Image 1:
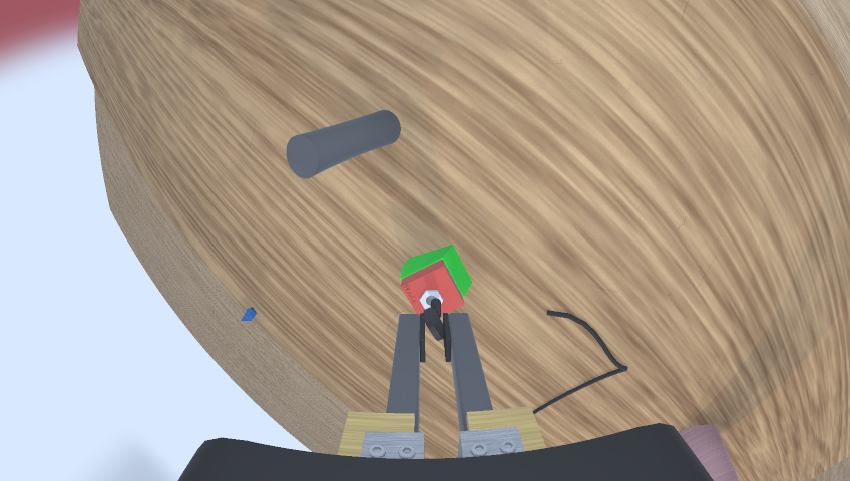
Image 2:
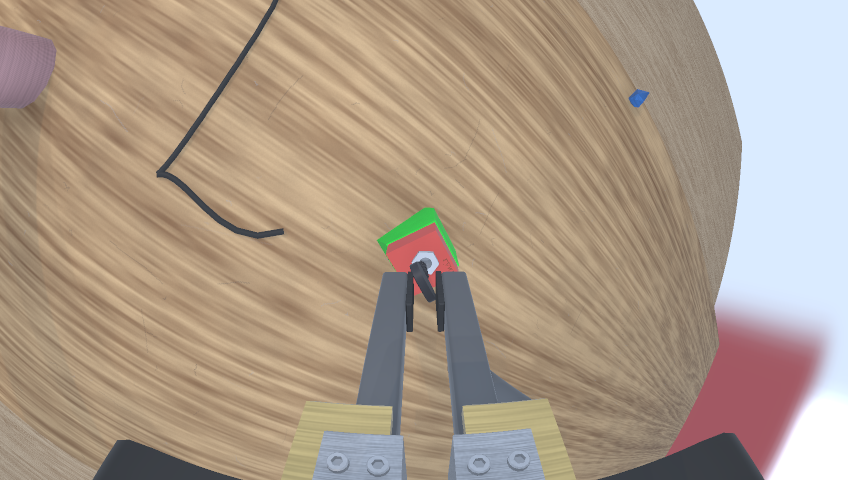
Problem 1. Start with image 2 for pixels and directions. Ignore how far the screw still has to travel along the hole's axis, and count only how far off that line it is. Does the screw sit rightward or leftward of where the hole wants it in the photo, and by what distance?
Leftward, 2.5 mm
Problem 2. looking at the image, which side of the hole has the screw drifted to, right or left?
left
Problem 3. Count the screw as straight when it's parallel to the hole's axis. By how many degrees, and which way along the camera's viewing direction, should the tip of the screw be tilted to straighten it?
8° toward the camera
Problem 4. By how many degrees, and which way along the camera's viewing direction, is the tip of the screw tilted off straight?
8° away from the camera
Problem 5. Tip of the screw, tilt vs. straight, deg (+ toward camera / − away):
-8°
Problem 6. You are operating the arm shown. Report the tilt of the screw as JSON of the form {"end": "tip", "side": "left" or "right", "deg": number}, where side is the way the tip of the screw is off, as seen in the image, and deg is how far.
{"end": "tip", "side": "left", "deg": 4}
